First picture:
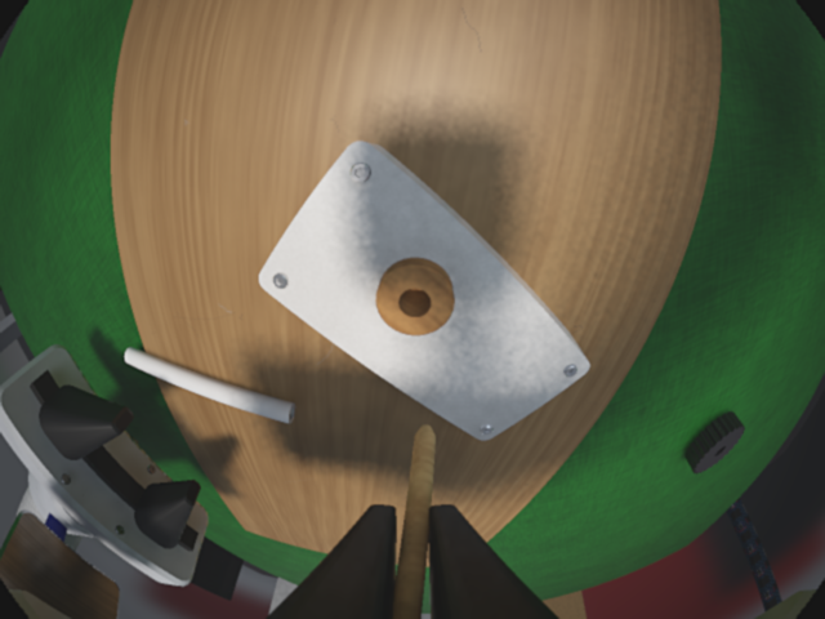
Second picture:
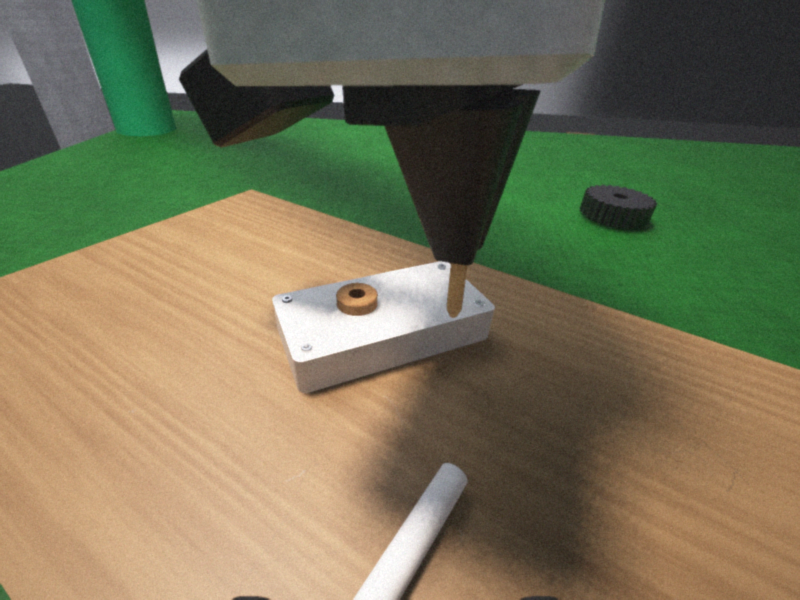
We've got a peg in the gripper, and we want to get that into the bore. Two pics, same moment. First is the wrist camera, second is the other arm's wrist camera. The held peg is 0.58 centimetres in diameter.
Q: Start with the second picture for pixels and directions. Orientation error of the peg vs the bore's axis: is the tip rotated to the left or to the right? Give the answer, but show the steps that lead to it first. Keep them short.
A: Tip at [453, 315]
20 mm back along its center line: [458, 271]
If it were straight, that would be at [460, 269]
The difference has a component of 2.3 px to the left
At about 2.89 px/mm, that's 2.3 / 2.89 = 0.8 mm
Its tail end leans asin(0.8 / 20) = 2° that way, so its tip points to the right
Answer: Right

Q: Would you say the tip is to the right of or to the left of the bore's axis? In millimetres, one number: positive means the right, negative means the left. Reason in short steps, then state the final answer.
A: Tip at [453, 315], bore at [357, 293]
Gap along the axis ≈ 0.2 mm
Pushed straight in, it lands at [453, 315]
Its miss has a component of 97.3 px to the right
Scale that way ≈ 2.57 px/mm
Offset = 97.3 / 2.57 = 37.9 mm
Answer: +37.9

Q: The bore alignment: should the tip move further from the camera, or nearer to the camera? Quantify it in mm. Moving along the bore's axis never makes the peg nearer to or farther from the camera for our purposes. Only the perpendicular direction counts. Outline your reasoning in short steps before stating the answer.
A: The second picture: tip at [453, 315], bore at [357, 293]
The first picture: tip at [425, 428], bore at [414, 303]
Let g be the gap along the axis, d the offset away from the second picture's camera, and s the offset to the right in the second picture
s ≈ 37.9 mm
In the second picture it looks -8.9 mm out along the axis: 0.82 g + 0.56 d - 0.08 s = -8.9
In the first picture it looks 6.3 mm across the axis (right is positive): 0.91 d + 0.42 s = 6.3
Solving: g = 0.1 mm, d = -10.6 mm
Answer: 10.6 mm further
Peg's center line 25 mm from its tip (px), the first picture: [418, 506]
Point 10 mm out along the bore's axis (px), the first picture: [412, 328]
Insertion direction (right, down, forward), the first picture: [0.05, -0.47, 0.88]
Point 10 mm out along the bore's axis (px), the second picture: [356, 272]
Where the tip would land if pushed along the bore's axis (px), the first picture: [425, 427]

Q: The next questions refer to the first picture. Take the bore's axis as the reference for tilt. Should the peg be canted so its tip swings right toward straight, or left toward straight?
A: Left

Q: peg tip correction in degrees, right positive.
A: -3
